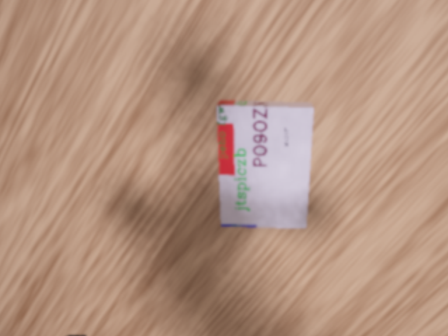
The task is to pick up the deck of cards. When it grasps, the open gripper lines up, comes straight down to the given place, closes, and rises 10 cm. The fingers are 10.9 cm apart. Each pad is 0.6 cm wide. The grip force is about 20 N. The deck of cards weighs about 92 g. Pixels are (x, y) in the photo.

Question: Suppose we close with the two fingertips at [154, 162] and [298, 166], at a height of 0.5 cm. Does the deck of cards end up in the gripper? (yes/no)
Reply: no
